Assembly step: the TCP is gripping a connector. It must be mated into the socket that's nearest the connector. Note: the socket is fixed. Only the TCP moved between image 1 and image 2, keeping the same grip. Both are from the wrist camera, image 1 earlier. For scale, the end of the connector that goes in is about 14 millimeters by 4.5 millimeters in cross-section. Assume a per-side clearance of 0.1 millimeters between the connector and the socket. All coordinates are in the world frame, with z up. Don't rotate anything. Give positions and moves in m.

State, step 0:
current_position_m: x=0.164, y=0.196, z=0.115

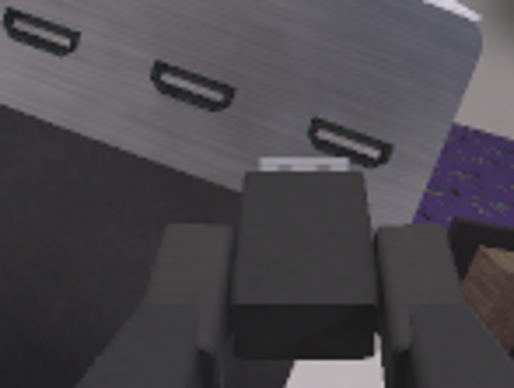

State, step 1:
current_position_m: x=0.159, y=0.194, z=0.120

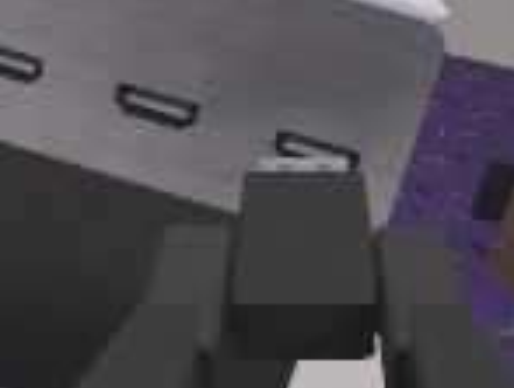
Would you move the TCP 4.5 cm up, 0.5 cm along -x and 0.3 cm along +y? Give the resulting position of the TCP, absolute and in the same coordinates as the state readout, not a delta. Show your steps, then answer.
Now at x=0.159, y=0.194, z=0.120
Move by x=-0.005, y=0.003, z=0.045
x: 0.159 - 0.005 = 0.154
y: 0.194 + 0.003 = 0.197
z: 0.120 + 0.045 = 0.165
So: x=0.154, y=0.197, z=0.165

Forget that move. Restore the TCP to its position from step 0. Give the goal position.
x=0.164, y=0.196, z=0.115
